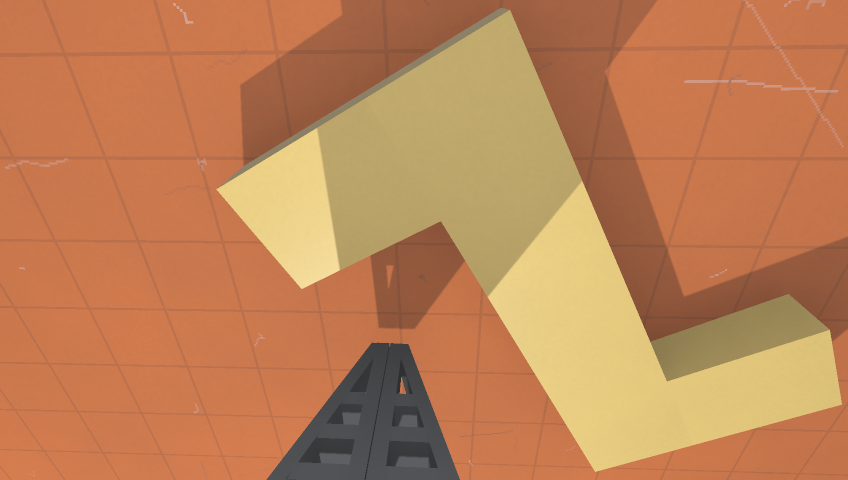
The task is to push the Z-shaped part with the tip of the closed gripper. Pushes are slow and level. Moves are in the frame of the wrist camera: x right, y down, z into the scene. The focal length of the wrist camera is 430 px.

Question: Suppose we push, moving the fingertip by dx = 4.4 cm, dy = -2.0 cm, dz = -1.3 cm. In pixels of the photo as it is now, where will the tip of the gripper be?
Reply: [612, 266]

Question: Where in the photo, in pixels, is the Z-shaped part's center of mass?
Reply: [558, 291]

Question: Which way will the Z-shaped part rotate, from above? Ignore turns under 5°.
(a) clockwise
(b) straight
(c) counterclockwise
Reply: b

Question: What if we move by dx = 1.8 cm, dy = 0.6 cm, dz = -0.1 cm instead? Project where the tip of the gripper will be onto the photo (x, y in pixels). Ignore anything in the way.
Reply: [469, 376]
